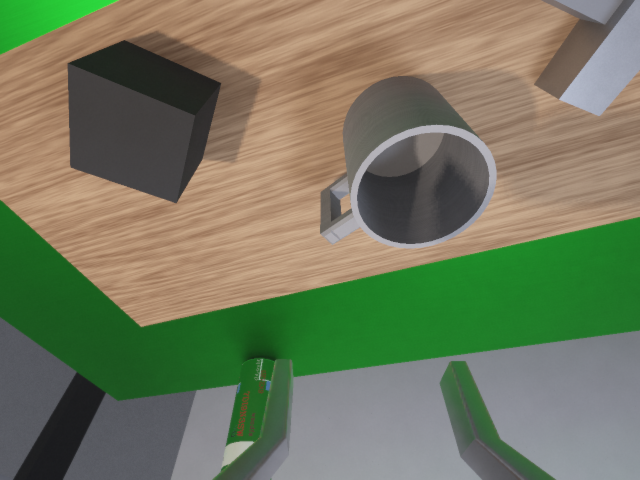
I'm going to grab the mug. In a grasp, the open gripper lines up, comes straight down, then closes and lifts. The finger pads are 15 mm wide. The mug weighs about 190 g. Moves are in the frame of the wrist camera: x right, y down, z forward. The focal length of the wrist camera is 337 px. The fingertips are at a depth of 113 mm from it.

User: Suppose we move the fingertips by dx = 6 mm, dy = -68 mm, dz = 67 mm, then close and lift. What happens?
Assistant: It's held firmly, and lifts cleanly.

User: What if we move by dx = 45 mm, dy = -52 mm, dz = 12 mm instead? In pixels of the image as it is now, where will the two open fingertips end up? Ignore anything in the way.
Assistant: [415, 218] and [551, 219]

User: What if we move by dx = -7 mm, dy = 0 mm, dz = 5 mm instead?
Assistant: [274, 366] and [419, 367]

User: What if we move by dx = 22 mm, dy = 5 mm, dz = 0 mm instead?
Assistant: [357, 385] and [508, 386]

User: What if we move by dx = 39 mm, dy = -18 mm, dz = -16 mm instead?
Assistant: [424, 331] and [600, 333]

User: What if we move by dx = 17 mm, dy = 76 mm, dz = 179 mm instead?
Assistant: [329, 378] and [387, 378]

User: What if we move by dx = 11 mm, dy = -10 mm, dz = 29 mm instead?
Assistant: [323, 321] and [444, 322]
